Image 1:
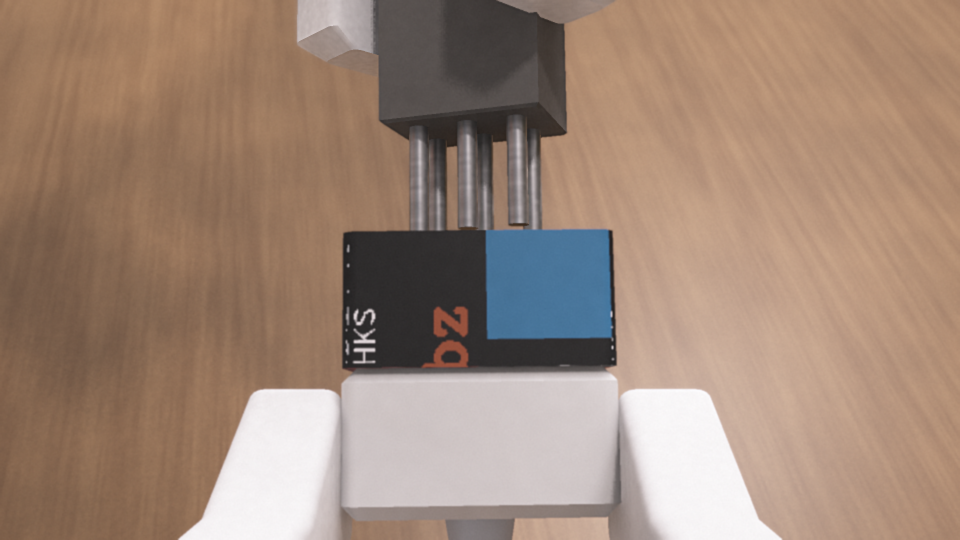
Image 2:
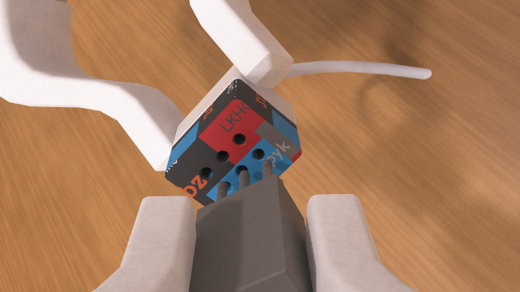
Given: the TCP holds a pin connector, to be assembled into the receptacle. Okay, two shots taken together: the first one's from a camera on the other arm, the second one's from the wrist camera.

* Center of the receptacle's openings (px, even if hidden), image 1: [476, 247]
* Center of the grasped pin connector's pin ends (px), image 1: [476, 232]
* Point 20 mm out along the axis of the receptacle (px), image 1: [474, 42]
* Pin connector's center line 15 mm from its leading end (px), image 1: [474, 86]
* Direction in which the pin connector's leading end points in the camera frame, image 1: [0.01, 0.99, -0.13]
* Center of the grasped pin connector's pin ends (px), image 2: [250, 184]
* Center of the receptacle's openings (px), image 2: [232, 164]
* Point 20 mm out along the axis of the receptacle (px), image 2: [229, 221]
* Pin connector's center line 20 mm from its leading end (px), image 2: [251, 245]
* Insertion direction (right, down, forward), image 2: [-0.02, -0.45, 0.89]
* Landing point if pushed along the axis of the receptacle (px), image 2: [250, 178]
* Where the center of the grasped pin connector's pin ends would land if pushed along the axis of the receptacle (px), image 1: [476, 255]

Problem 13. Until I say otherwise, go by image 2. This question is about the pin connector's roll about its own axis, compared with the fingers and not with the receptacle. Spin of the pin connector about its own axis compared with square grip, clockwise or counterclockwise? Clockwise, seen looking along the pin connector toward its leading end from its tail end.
Counterclockwise

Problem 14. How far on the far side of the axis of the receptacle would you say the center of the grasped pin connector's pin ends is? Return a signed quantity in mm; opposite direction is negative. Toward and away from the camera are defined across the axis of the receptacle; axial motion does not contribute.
3

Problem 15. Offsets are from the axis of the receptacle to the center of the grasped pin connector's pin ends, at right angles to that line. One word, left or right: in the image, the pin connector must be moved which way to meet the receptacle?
left

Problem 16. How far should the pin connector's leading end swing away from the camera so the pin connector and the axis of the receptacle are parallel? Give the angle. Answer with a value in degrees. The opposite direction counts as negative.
0

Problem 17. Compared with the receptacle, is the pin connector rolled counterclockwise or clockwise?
Clockwise

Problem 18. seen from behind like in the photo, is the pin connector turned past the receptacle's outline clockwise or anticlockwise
clockwise

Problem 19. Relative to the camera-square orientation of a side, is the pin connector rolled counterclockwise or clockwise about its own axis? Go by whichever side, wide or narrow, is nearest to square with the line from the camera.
Counterclockwise

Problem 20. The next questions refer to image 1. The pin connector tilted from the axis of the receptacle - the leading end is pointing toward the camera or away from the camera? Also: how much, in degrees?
0°
